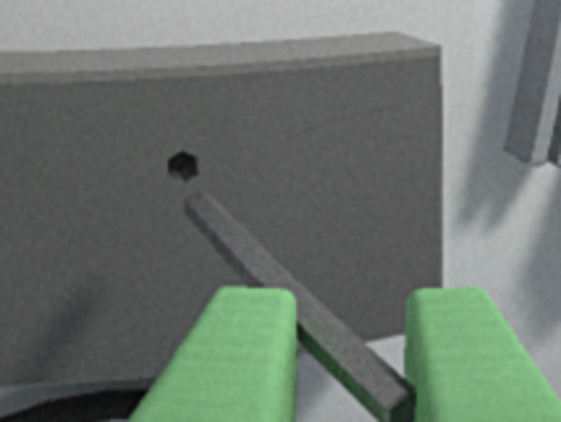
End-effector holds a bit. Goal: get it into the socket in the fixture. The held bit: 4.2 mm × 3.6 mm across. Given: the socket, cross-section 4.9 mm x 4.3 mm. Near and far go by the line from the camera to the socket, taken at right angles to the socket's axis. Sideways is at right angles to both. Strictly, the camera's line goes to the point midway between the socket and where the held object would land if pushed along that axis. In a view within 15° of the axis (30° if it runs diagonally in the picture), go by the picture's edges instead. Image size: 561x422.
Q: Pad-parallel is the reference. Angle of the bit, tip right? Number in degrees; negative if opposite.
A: -30

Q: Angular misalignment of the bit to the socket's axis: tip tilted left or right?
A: left

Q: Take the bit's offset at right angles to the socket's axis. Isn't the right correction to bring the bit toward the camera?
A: Yes

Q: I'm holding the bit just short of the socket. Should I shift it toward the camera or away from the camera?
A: I should shift it toward the camera.

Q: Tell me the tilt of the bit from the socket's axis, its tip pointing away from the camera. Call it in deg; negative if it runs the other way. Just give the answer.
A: -7

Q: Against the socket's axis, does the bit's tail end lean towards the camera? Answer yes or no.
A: no

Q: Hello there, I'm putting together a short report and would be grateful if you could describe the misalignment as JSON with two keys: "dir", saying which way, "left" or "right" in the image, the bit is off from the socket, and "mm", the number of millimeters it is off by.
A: {"dir": "left", "mm": 0.7}
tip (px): (198, 204)
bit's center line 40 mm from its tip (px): (358, 368)
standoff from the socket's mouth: 11.5 mm
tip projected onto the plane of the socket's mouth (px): (183, 176)
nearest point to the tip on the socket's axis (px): (198, 193)
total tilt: 9°
